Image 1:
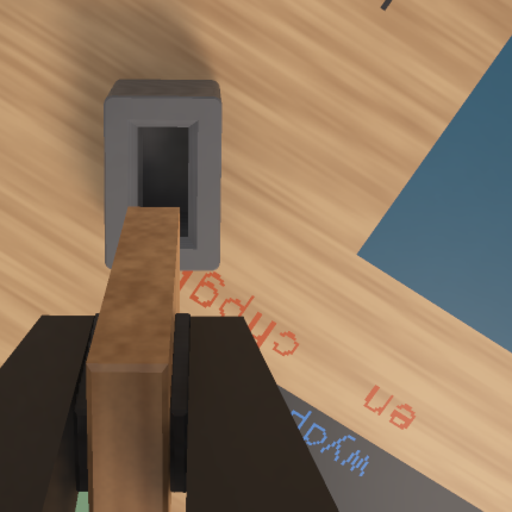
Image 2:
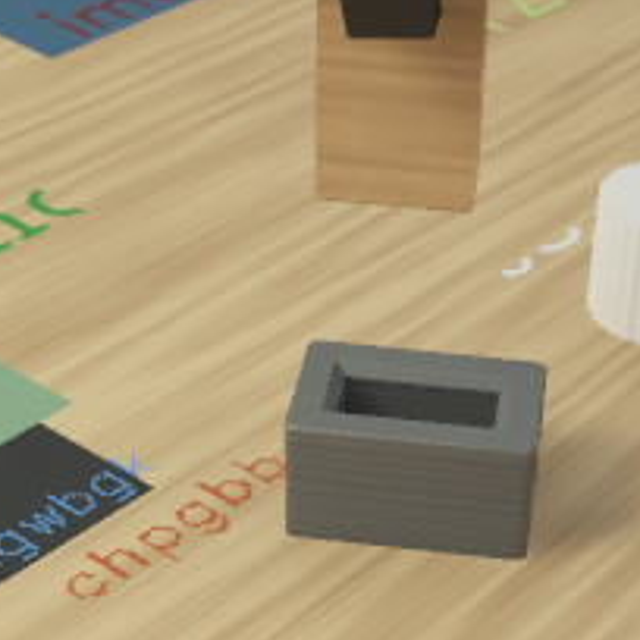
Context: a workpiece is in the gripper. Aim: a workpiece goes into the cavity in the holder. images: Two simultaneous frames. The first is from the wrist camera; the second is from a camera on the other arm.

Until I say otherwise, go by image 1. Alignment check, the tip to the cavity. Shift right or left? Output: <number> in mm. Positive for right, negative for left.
-0.7
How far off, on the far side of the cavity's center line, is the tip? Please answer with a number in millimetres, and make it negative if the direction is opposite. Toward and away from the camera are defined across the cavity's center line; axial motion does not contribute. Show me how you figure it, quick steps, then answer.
Image 1: tip at (154, 267), cavity at (162, 185)
Image 2: tip at (397, 193), cavity at (419, 393)
Let g be the gap along the axis, d the offset away from image 1's camera, and s the offset to the right in image 1
s ≈ 0.7 mm
In image 1 it looks 14.1 mm out along the axis: 0.29 g + 0.96 d - 0.01 s = 14.1
In image 2 it looks 28.0 mm out along the axis: 0.83 g + 0.13 d - 0.55 s = 28.0
Solving: g = 33.5 mm, d = 4.6 mm
Answer: 4.6
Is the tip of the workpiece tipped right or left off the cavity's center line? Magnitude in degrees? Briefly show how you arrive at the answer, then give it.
Tip at (154, 267)
50 mm back along its center line: (130, 441)
If it were straight, that would be at (130, 441)
The difference has a component of 0.0 px right
At about 8.85 px/mm, that's 0.0 / 8.85 = 0.0 mm
Its back end leans asin(0.0 / 50) = 0° that way
Answer: 0°
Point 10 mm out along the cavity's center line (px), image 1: (160, 199)
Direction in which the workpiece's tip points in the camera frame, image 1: [0.01, -0.14, 0.99]
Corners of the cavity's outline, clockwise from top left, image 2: (346, 365), (500, 381), (494, 421), (335, 404)
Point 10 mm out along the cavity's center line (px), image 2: (421, 337)
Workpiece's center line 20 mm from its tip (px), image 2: (402, 60)
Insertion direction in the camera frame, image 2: [-0.05, 0.76, 0.65]
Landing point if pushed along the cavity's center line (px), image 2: (389, 390)
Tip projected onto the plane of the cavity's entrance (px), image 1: (163, 205)
